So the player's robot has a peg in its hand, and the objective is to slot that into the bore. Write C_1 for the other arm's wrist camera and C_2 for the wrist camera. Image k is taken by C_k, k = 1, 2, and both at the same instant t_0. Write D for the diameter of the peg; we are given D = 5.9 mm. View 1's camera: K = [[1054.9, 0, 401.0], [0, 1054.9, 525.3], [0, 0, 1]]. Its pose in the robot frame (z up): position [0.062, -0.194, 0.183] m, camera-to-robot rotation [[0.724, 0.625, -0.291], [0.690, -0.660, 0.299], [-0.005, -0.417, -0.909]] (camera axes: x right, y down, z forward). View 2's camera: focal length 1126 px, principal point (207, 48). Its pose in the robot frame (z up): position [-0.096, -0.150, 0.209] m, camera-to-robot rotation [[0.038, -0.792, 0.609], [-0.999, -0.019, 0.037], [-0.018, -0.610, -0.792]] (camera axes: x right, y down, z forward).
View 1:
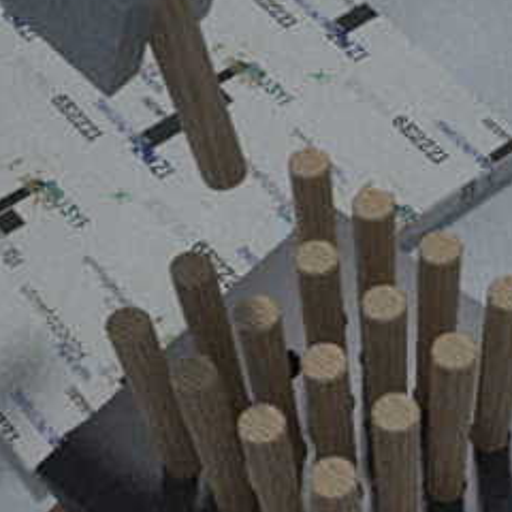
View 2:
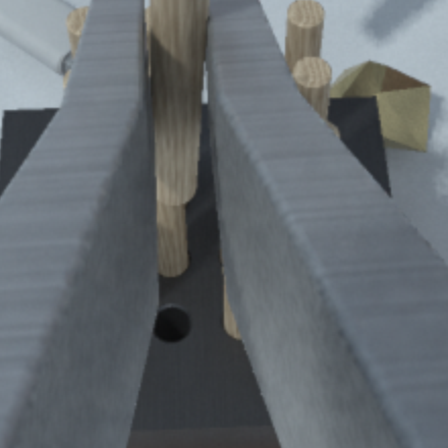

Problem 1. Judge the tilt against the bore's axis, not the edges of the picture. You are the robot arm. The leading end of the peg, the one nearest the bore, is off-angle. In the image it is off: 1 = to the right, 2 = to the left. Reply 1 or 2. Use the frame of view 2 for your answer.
2
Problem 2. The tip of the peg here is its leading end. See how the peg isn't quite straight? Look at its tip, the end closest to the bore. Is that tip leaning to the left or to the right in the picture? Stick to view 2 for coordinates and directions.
Left
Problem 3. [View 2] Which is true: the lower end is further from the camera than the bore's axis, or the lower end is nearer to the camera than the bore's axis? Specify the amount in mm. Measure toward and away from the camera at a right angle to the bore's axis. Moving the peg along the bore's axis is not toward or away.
1.1 mm nearer
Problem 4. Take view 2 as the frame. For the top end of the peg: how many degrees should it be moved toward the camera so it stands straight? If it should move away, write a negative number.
-6°
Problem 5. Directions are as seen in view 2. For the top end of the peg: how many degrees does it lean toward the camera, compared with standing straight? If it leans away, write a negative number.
+6°
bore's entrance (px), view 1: (281, 365)
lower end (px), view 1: (225, 175)
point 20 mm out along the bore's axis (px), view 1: (266, 290)
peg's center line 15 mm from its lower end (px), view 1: (190, 78)
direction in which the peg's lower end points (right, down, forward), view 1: [0.12, 0.44, 0.89]
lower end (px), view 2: (173, 186)
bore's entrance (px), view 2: (171, 323)
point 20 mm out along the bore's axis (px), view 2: (165, 267)
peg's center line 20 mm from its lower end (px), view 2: (176, 113)
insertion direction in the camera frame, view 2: [0.02, 0.61, 0.79]
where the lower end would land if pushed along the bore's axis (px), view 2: (185, 328)
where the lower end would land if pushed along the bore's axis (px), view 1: (268, 371)
